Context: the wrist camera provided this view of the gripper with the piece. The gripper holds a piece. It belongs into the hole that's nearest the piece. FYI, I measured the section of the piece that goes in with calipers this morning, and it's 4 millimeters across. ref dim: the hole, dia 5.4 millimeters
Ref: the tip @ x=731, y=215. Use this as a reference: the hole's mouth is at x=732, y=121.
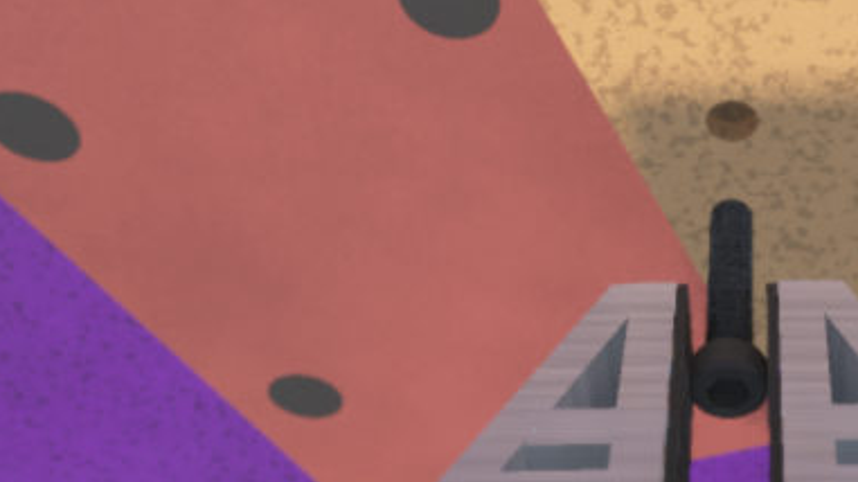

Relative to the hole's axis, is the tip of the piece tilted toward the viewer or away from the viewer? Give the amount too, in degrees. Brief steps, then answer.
If it were straight, the piece would be seen about 45° from end-on
It's seen about 35° from end-on
Its tail end leans 45 - 35 = 10° toward the viewer, so its tip points away from the viewer
So: 10° away
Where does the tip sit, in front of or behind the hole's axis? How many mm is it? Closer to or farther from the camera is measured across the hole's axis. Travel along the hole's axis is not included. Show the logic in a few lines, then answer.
Tip at x=731, y=215, hole at x=732, y=121
Gap along the axis ≈ 17.7 mm
Pushed straight in, it lands at x=732, y=89
Its miss has a component of 31.5 px toward the viewer
Scale that way ≈ 7.75 px/mm
Offset = 31.5 / 7.75 = 4.1 mm
So: 4.1 mm in front
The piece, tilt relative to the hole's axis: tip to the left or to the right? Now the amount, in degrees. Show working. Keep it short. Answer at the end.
Tip at x=731, y=215
20 mm back along its center line: x=729, y=360
If it were straight, that would be at x=730, y=389
The difference has a component of 1.2 px to the left
At about 12.42 px/mm, that's 1.2 / 12.42 = 0.1 mm
Its tail end leans asin(0.1 / 20) = 0° that way
So: 0°
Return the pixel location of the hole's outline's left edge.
x=705, y=120
